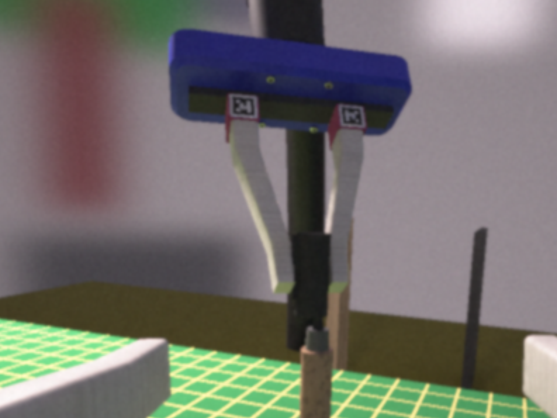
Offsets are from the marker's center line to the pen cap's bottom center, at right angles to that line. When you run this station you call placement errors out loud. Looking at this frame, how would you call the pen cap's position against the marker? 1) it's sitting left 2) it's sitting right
1
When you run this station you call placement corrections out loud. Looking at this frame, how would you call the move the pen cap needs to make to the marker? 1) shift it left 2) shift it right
2
